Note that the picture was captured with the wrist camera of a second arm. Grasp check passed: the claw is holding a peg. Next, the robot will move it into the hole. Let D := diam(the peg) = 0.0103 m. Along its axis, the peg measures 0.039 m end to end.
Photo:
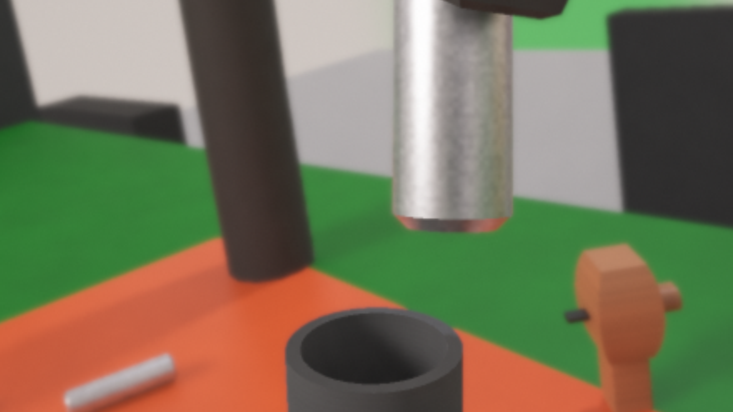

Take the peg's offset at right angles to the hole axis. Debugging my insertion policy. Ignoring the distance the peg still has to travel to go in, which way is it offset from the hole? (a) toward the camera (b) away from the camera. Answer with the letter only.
b

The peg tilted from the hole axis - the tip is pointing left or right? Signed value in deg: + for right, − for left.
-1

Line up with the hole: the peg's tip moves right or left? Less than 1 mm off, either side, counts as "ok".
Left

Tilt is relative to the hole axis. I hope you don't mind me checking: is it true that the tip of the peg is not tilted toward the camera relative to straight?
No
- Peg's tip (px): (451, 227)
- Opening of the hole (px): (373, 345)
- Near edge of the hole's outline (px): (370, 384)
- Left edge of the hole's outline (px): (300, 345)
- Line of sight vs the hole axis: 63°
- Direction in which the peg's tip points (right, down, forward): [-0.01, 1.00, -0.04]
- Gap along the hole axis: 9.1 mm
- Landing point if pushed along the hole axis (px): (452, 326)
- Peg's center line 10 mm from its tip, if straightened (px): (451, 113)
